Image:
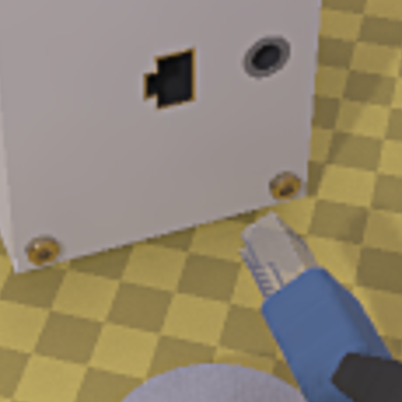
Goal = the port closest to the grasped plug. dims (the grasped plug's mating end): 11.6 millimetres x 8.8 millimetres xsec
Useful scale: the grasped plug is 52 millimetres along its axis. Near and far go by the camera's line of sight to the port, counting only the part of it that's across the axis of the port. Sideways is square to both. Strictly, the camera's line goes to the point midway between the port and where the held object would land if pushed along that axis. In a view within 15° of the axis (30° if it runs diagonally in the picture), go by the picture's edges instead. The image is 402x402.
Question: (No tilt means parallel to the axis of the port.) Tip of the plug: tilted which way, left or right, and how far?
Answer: 2.2° to the right

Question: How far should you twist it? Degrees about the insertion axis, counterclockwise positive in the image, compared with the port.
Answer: -34.2

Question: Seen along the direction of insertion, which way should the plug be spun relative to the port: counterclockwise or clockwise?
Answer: It should be spun clockwise.
